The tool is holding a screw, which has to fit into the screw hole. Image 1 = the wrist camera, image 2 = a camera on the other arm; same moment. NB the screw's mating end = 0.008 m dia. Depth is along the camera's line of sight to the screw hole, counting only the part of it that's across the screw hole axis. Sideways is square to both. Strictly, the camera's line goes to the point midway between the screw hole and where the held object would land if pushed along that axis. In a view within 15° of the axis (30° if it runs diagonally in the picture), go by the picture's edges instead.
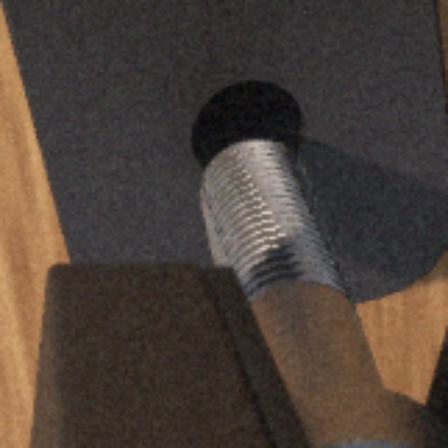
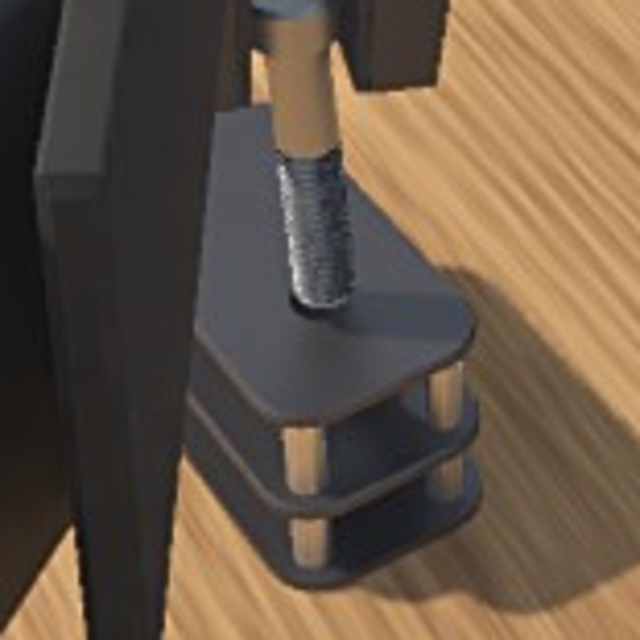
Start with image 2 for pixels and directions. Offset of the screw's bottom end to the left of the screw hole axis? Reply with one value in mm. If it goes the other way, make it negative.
-0.5
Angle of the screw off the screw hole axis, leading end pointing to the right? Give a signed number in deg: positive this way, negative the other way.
2
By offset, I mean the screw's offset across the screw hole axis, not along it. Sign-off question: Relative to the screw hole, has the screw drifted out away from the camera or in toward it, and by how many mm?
In toward the camera, 2.5 mm
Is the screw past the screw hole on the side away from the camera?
No
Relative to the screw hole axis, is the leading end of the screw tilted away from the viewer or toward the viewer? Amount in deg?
0°
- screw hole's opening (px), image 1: (247, 133)
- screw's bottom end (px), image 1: (251, 185)
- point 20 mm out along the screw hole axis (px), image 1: (293, 250)
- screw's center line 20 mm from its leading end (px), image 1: (288, 308)
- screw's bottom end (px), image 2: (326, 287)
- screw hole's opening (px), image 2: (322, 297)
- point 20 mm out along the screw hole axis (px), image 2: (313, 172)
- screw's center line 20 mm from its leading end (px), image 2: (310, 161)
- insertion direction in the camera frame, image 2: [0.04, 0.85, 0.53]
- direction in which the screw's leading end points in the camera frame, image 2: [0.08, 0.84, 0.53]
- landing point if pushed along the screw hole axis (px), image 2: (328, 310)
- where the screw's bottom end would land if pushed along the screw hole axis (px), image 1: (244, 164)
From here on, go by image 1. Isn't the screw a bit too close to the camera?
No
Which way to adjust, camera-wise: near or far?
Near.
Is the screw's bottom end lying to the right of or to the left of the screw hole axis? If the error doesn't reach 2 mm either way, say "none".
none
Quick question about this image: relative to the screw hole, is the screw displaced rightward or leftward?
It's displaced leftward.
